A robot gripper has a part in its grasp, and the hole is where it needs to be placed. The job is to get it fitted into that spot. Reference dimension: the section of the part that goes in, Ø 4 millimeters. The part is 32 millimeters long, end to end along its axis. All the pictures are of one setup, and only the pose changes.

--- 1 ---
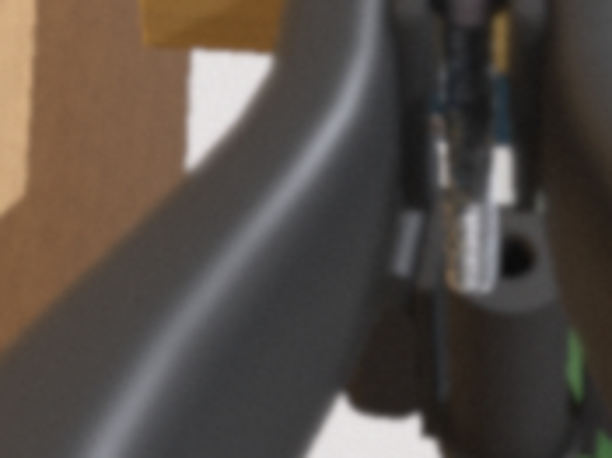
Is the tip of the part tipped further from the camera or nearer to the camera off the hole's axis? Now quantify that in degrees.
0 degrees
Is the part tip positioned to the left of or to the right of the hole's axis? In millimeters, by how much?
3.2 mm left
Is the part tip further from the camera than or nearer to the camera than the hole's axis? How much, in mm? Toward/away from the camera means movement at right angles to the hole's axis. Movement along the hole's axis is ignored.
3.8 mm nearer
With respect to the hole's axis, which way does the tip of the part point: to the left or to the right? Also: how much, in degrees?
0 degrees
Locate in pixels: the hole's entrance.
(508, 254)
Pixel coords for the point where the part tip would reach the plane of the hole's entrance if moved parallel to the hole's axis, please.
(471, 291)

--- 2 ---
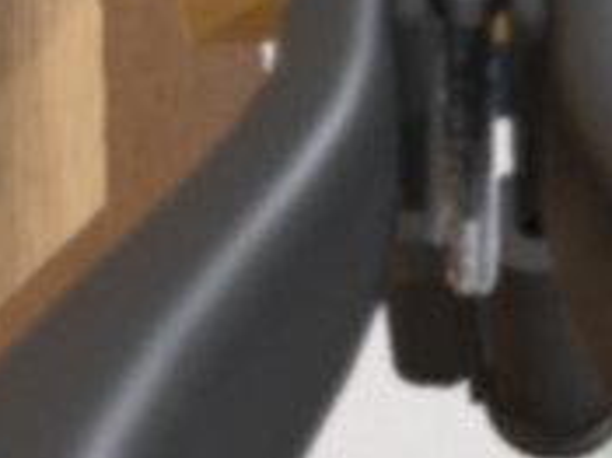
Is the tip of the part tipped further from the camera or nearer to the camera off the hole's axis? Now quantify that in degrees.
0 degrees
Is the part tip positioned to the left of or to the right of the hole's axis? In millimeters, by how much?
6.1 mm left
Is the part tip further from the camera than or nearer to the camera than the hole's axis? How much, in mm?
5.4 mm nearer
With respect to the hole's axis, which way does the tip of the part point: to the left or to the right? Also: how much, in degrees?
5 degrees left
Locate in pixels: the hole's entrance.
(536, 215)
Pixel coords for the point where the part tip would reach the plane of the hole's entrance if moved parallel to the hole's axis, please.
(471, 277)

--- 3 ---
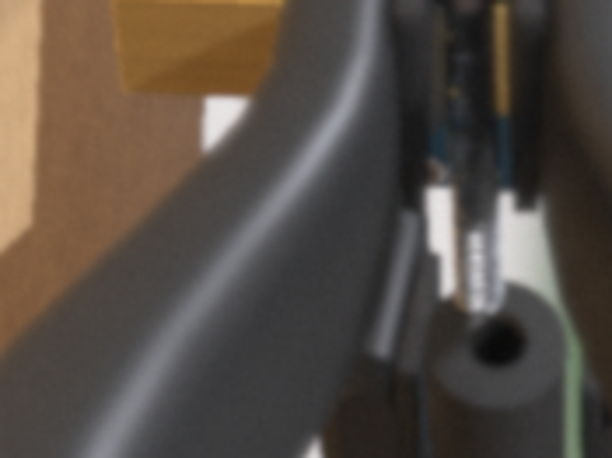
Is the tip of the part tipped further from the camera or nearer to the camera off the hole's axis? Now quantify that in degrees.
5 degrees nearer
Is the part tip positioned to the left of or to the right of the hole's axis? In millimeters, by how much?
1.2 mm left
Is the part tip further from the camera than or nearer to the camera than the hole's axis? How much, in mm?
3.7 mm further
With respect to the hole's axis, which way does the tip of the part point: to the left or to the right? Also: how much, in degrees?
0 degrees
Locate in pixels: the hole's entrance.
(495, 339)
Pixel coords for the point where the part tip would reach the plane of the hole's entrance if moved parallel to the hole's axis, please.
(478, 298)

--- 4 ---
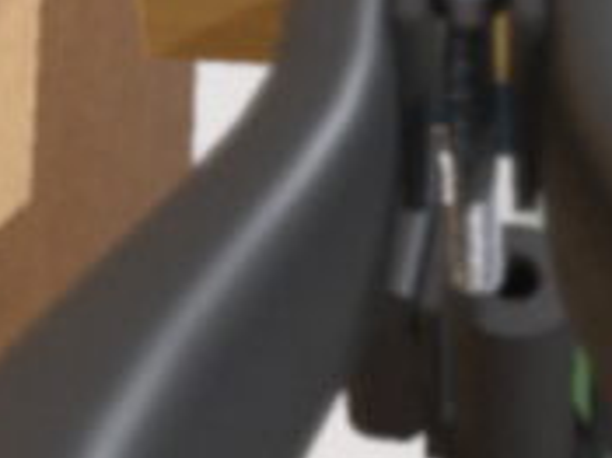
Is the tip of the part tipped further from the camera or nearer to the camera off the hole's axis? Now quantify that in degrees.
0 degrees
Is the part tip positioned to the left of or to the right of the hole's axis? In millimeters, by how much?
3.0 mm left
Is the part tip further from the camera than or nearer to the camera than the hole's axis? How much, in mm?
1.4 mm nearer
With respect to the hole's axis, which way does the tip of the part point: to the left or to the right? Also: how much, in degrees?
1 degree right
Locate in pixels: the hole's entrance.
(513, 276)
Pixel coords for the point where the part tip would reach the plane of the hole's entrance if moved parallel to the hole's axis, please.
(477, 290)

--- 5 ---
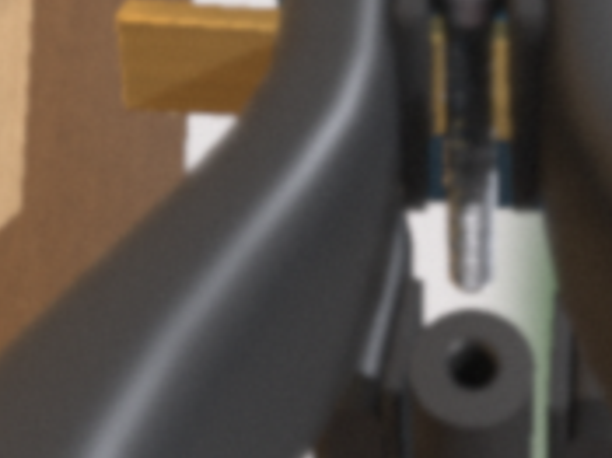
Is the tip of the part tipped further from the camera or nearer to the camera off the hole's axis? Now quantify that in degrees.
0 degrees
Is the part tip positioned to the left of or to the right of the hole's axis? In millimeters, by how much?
0.0 mm
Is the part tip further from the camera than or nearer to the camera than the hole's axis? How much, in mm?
0.0 mm
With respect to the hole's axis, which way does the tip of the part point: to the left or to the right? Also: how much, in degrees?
0 degrees
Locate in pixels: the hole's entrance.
(472, 364)
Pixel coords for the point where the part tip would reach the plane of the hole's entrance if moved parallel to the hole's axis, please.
(472, 364)

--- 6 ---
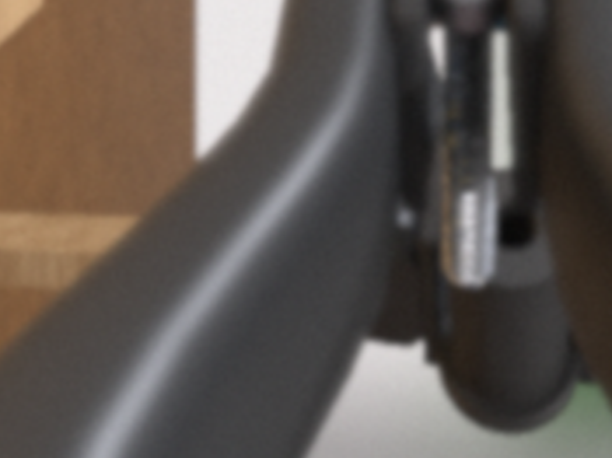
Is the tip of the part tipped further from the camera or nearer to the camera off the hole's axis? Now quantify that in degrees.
8 degrees nearer
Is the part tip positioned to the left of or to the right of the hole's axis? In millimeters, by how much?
3.6 mm left
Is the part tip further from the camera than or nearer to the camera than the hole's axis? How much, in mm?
4.4 mm nearer
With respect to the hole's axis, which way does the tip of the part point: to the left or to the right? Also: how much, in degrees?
0 degrees
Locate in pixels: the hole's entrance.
(511, 223)
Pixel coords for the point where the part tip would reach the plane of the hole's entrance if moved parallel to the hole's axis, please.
(468, 271)

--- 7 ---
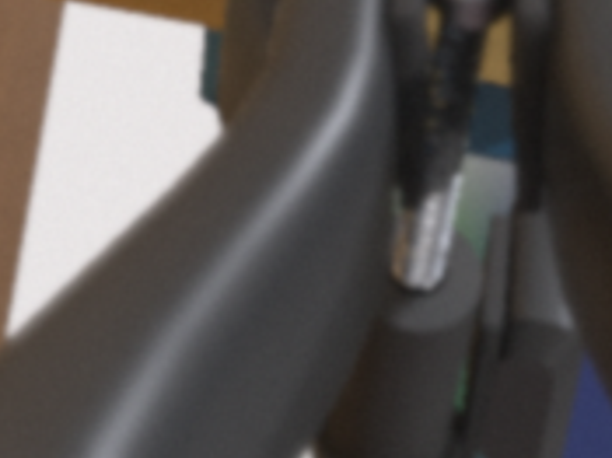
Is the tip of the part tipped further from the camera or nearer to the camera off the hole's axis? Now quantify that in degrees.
0 degrees
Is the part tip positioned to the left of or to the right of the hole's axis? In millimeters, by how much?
0.0 mm
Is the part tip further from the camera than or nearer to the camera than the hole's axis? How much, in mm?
0.0 mm
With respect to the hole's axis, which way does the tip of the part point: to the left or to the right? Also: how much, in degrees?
0 degrees
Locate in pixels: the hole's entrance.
(416, 268)
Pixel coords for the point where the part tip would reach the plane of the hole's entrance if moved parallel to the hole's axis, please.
(417, 269)
